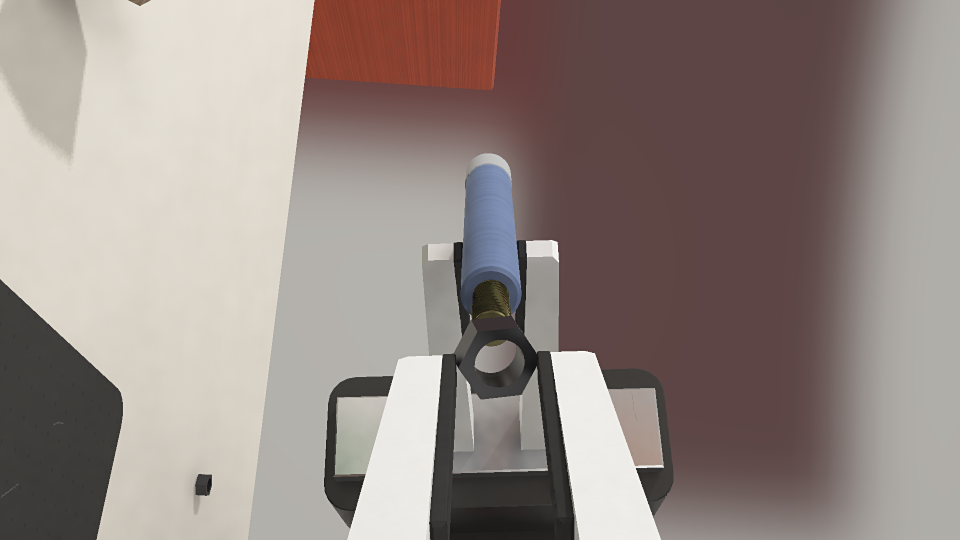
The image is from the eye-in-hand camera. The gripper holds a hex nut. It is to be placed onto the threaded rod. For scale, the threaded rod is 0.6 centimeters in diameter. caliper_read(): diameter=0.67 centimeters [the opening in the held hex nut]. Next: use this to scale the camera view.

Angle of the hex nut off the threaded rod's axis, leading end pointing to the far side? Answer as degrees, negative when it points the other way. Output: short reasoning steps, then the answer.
Leading end at (492, 350)
10 mm back along its center line: (507, 378)
If it were straight, that would be at (493, 386)
The difference has a component of 7.2 px to the near side
At about 6.92 px/mm, that's 7.2 / 6.92 = 1.0 mm
Its rear end leans asin(1.0 / 10) = 6° that way, so its leading end points to the far side
So: 6

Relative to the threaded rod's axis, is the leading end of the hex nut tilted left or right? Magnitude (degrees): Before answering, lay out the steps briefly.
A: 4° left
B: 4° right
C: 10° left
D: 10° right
Leading end at (492, 350)
10 mm back along its center line: (507, 378)
If it were straight, that would be at (493, 386)
The difference has a component of 14.4 px right
At about 7.88 px/mm, that's 14.4 / 7.88 = 1.8 mm
Its rear end leans asin(1.8 / 10) = 10° that way, so its leading end points left
So: C

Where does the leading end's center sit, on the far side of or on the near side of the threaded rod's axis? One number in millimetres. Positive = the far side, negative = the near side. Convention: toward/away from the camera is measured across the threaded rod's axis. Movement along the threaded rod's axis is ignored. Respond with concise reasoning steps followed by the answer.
Leading end at (492, 350), threaded rod at (491, 329)
Gap along the axis ≈ 9.1 mm
Pushed straight on, it lands at (491, 321)
Its miss has a component of 7.9 px to the near side
Scale that way ≈ 6.18 px/mm
Offset = 7.9 / 6.18 = 1.3 mm
So: -1.3
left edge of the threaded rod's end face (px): (471, 329)
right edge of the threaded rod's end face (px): (511, 328)
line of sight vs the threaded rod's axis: 26°
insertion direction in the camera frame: [0.00, -0.38, 0.93]
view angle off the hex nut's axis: 24°
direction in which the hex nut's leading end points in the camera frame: [-0.18, -0.27, 0.95]
